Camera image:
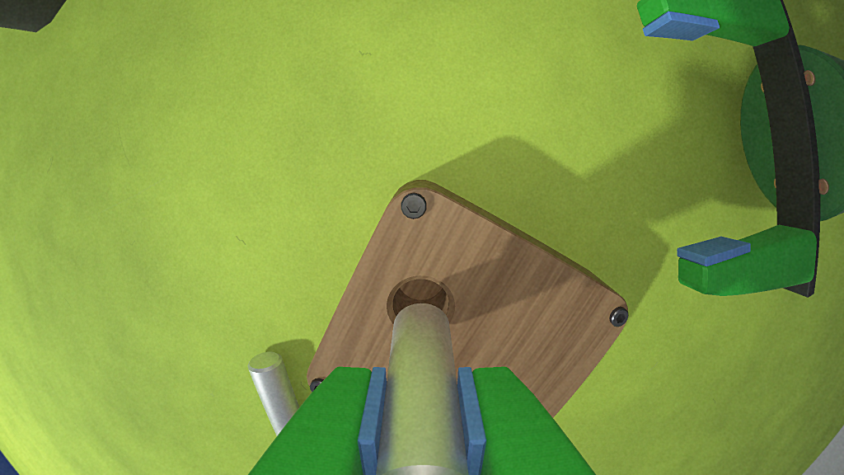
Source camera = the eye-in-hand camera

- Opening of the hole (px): [420, 307]
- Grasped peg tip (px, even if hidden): [421, 325]
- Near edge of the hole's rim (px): [420, 281]
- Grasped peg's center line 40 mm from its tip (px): [422, 464]
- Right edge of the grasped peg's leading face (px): [444, 325]
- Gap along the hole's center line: 6.0 mm
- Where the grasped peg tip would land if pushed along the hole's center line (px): [421, 313]
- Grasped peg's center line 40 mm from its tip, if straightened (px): [421, 453]
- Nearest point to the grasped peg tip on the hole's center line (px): [420, 318]
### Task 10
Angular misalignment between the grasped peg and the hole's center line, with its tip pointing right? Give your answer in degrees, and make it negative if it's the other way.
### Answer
0
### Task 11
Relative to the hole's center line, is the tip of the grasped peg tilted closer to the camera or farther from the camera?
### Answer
Closer
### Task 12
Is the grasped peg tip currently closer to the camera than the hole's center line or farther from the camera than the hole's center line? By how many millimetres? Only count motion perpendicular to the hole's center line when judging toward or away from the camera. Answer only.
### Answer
Farther, 1.8 mm
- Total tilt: 4°
